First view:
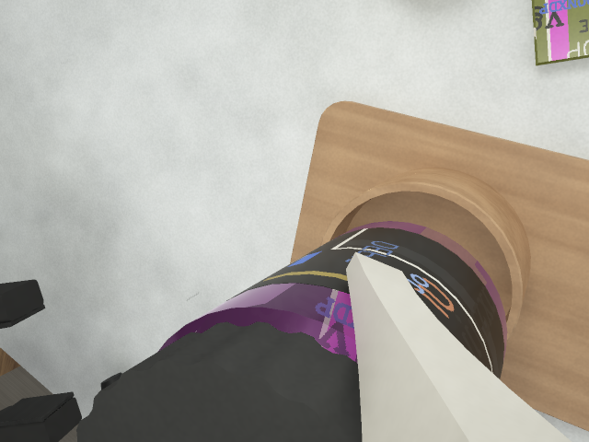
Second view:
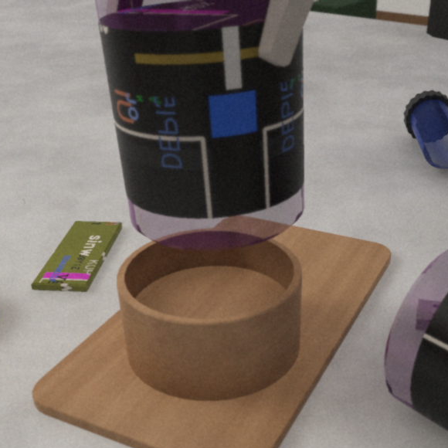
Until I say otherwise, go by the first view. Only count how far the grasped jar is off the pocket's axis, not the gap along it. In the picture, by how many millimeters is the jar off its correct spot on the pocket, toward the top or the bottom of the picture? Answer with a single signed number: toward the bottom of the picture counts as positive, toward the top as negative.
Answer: +2.9 mm
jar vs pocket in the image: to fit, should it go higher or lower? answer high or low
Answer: high
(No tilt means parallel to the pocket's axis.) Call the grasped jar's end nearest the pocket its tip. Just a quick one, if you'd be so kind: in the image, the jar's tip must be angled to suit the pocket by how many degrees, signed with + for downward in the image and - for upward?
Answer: -2°
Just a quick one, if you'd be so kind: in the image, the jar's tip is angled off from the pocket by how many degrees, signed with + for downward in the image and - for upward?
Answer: +2°
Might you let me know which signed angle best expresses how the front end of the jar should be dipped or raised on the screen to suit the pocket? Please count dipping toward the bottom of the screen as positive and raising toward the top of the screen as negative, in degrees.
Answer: -2°
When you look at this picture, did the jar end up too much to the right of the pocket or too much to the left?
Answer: right
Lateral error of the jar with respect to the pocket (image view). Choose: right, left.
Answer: Right
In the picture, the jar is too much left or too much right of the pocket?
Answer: Too much right
